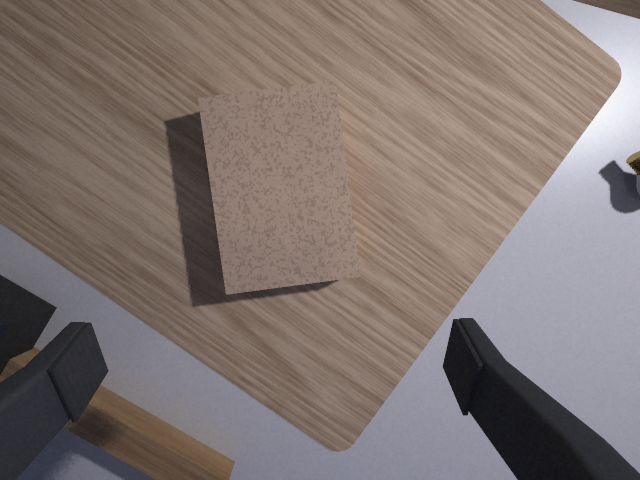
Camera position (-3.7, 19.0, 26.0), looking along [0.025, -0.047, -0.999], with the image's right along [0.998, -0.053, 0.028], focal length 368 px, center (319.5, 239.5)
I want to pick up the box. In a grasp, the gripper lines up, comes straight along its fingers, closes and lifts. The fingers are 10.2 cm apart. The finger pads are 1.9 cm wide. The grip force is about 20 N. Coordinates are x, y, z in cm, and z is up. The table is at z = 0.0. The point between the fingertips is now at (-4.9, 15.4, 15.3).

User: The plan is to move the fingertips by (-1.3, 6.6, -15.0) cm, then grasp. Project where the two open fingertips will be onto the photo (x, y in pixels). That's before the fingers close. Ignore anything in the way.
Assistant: (196, 181) and (344, 181)

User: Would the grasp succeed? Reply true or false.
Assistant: false

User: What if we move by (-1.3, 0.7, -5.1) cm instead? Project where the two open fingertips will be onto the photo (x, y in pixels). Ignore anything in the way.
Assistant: (135, 292) and (372, 290)
